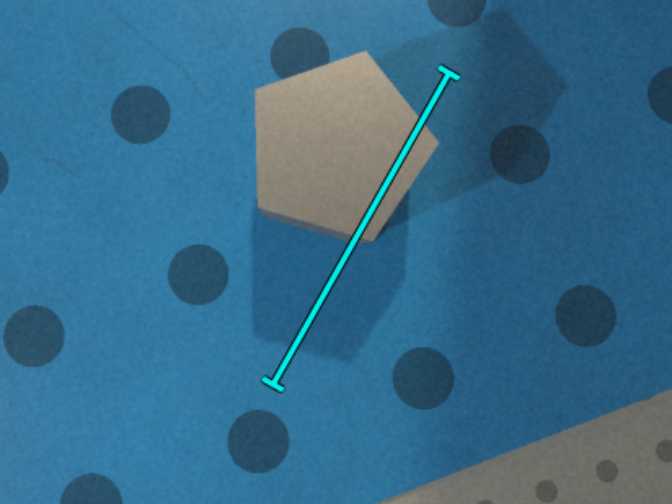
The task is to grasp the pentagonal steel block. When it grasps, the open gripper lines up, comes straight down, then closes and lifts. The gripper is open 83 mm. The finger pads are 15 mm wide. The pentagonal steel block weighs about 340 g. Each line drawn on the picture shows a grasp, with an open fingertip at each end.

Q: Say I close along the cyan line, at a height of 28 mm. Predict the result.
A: It's held firmly, and lifts cleanly.
